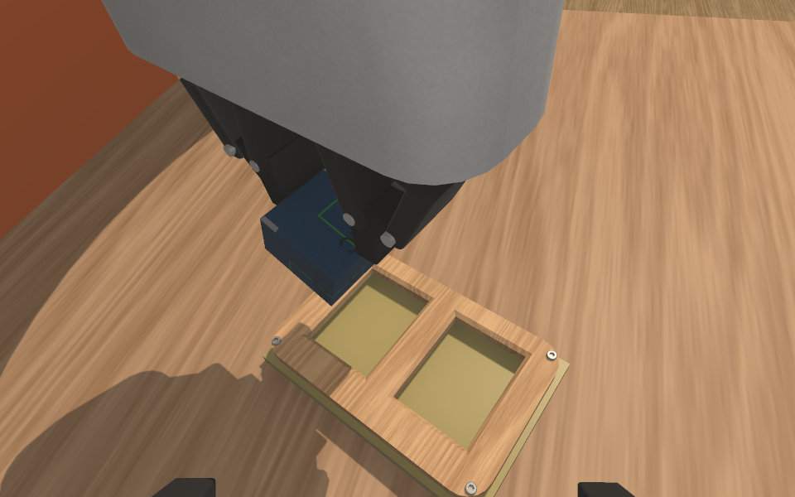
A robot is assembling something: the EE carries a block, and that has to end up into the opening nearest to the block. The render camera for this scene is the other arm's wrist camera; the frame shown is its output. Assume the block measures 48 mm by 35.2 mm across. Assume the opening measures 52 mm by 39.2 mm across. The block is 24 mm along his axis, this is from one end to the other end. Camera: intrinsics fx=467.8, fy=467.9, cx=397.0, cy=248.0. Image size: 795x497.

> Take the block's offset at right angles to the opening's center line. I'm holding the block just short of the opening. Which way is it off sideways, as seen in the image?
Left.
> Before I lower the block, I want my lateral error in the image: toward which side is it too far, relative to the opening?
The left.
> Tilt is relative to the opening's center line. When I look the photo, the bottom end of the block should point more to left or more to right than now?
right
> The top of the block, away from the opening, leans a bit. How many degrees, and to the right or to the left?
11° to the right
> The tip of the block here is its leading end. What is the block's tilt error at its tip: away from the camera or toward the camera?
The tip is off by 15° away from the camera.
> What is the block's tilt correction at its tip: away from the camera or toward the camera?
The tip needs 15° toward the camera.
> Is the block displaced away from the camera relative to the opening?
No
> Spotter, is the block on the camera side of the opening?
Yes
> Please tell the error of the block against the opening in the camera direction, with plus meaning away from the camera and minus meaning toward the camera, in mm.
-1.8 mm
